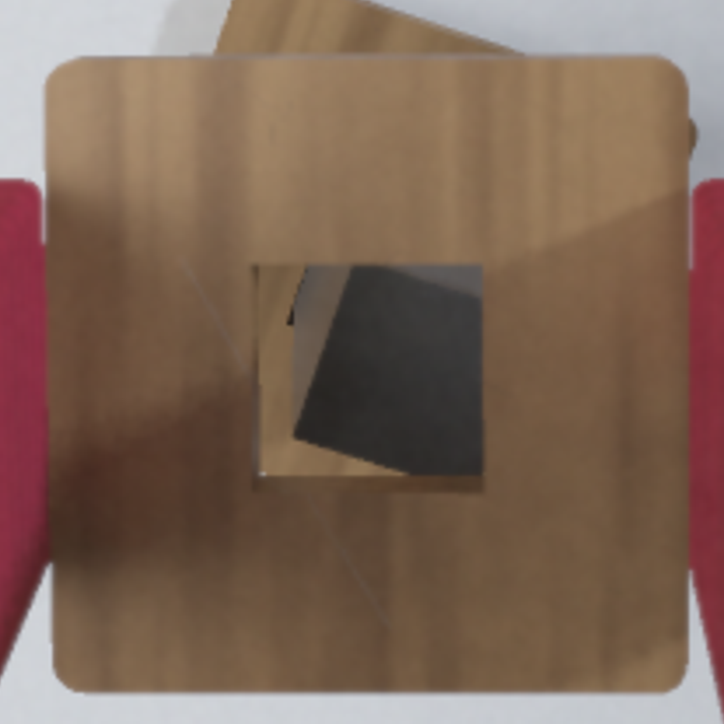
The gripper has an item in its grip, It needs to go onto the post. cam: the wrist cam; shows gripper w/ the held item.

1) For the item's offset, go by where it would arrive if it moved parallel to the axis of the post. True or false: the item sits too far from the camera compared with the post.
False

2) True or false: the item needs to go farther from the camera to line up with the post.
True

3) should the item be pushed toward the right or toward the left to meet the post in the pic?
toward the right

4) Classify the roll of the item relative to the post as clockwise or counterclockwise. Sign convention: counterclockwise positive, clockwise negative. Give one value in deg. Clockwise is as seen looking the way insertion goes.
+19

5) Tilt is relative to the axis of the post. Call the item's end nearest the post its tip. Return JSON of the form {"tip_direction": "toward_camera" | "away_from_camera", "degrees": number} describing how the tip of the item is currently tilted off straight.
{"tip_direction": "away_from_camera", "degrees": 5}

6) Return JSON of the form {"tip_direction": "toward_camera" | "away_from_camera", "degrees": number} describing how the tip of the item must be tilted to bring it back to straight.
{"tip_direction": "toward_camera", "degrees": 5}

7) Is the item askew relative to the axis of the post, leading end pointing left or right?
Right

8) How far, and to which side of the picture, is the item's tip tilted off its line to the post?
5° to the right

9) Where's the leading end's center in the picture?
(371, 364)

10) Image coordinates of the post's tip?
(415, 377)

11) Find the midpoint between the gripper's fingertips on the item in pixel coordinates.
(369, 370)

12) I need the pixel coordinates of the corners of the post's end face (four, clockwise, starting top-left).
(354, 257), (539, 317), (474, 495), (291, 438)

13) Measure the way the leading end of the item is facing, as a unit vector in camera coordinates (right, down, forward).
[0.02, -0.06, 1.00]

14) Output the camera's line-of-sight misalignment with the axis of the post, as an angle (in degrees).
17 degrees

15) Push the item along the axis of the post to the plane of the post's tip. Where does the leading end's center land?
(367, 318)
